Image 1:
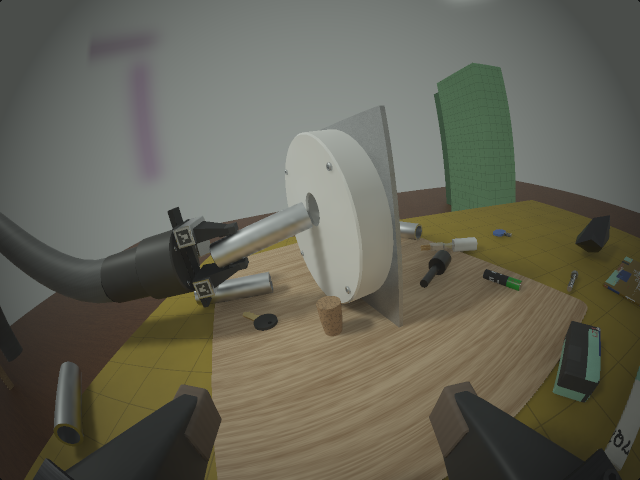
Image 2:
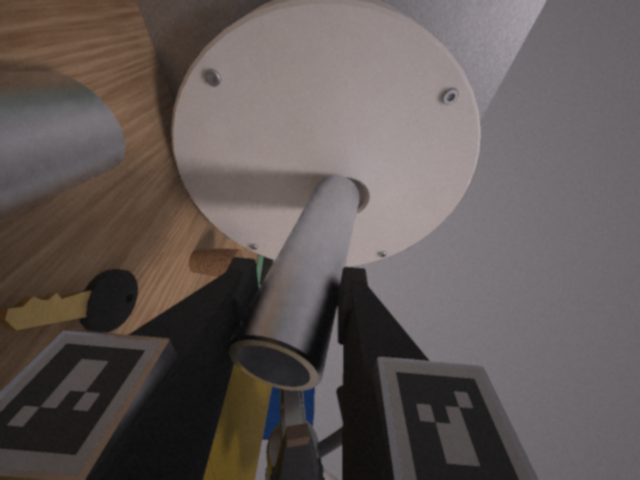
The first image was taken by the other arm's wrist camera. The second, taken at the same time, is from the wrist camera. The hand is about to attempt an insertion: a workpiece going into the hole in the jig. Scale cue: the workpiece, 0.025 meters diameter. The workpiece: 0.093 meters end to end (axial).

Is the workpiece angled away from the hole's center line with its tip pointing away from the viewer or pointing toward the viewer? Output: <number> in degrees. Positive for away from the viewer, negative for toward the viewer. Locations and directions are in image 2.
14
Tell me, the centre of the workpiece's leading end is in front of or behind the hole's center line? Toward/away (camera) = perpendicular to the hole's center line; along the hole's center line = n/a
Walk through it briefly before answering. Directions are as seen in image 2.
Image 2: tip at x=336, y=196, hole at x=342, y=198
Image 1: tip at x=307, y=214, hole at x=312, y=209
Let g be the gap along the axis, d the offset away from image 2's camera, and s the offset to the right in image 2
s ≈ -3.5 mm
In image 2 it looks -1.4 mm out along the axis: 0.66 g + 0.75 d + 0.01 s = -1.4
In image 1 it looks 5.6 mm out along the axis: 0.94 g - 0.33 d - 0.02 s = 5.6
Solving: g = 4.0 mm, d = -5.3 mm
Answer: In front
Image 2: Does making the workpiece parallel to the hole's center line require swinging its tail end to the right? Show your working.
Tip at x=336, y=196
50 mm back along its center line: x=314, y=255
If it were straight, that would be at x=338, y=275
The difference has a component of 22.1 px to the left
At about 2.49 px/mm, that's 22.1 / 2.49 = 8.9 mm
Its tail end leans asin(8.9 / 50) = 10° that way, so its tip points to the right
Answer: Yes
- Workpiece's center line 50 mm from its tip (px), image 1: x=256, y=237
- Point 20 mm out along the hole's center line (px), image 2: x=344, y=224
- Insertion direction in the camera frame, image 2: [0.03, -0.75, 0.66]
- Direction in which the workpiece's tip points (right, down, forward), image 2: [0.22, -0.57, 0.79]
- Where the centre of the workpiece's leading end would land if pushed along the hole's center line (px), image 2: x=336, y=192
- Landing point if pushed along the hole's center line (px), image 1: x=311, y=213
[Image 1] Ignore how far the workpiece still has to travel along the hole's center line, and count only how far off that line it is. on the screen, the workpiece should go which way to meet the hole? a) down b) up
b
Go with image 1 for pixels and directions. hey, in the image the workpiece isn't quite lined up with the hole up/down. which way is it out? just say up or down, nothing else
down
